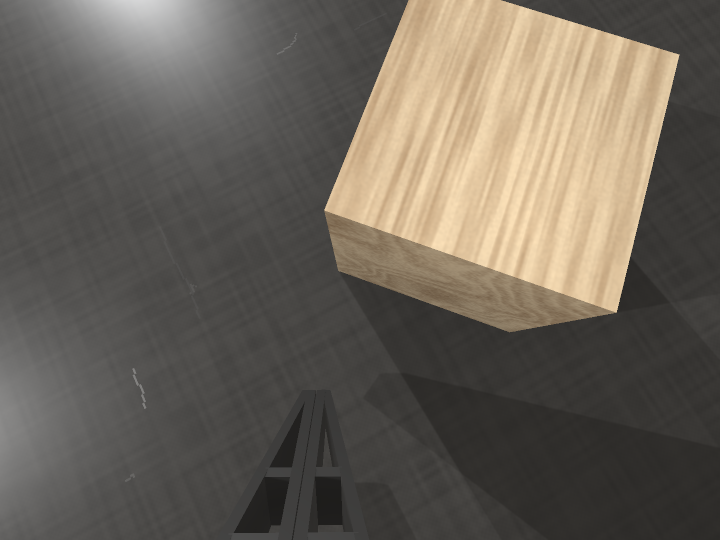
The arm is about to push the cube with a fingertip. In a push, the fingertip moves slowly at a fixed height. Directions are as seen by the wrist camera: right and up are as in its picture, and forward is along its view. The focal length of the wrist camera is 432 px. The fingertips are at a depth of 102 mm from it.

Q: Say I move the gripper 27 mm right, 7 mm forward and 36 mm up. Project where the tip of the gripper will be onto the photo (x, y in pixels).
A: [426, 251]

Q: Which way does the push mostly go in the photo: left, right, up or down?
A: up

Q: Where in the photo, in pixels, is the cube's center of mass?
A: [472, 185]

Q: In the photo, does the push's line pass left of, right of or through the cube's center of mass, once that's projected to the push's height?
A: Through it

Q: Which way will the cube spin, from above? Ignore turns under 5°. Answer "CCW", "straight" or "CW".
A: straight
